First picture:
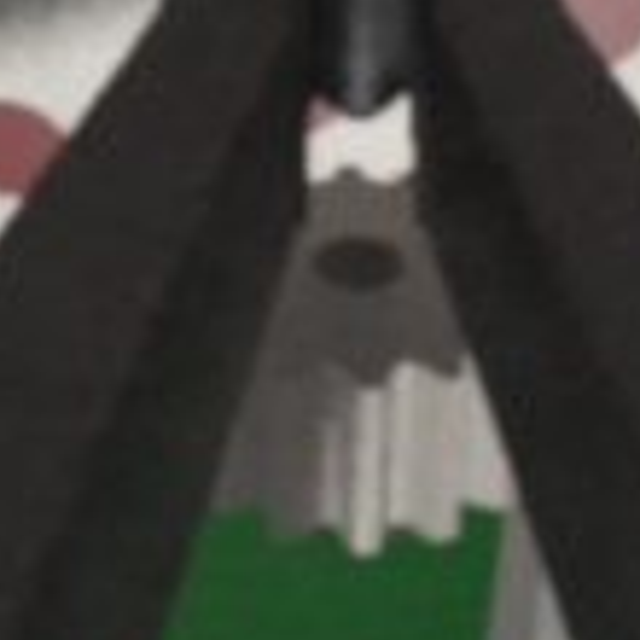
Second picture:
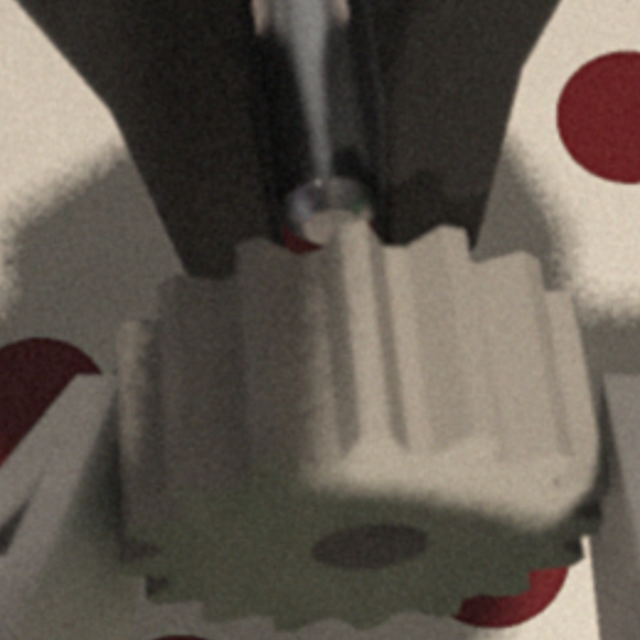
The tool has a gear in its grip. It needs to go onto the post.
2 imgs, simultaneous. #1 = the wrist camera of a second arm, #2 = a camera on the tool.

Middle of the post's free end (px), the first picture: (359, 110)
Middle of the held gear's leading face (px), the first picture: (358, 262)
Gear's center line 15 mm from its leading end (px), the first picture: (354, 388)
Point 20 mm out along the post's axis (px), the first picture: (359, 290)
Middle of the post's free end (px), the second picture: (331, 227)
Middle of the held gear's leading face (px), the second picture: (350, 359)
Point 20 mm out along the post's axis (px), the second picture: (358, 412)
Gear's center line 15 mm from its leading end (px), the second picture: (367, 518)
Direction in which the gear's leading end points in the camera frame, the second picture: [-0.12, -0.90, 0.42]
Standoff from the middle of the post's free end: 15.7 mm
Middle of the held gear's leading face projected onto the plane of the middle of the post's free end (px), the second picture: (329, 214)
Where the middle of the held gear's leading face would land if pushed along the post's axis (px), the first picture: (358, 118)
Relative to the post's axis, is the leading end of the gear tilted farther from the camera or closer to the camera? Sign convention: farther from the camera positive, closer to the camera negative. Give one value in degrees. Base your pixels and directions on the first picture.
-2
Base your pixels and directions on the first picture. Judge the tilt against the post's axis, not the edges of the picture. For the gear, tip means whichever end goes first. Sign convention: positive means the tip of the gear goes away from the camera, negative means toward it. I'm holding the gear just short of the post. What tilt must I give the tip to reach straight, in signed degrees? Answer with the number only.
2
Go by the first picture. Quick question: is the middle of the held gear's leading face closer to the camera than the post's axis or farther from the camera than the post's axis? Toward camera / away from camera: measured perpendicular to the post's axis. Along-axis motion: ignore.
Closer
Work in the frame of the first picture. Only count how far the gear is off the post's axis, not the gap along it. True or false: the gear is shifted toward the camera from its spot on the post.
True
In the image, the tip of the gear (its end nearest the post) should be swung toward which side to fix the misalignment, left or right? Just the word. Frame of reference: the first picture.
left
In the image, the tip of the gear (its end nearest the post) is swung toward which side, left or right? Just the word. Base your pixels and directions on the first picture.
right
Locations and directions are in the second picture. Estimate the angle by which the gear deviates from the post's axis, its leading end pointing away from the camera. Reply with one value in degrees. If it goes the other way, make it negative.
-2
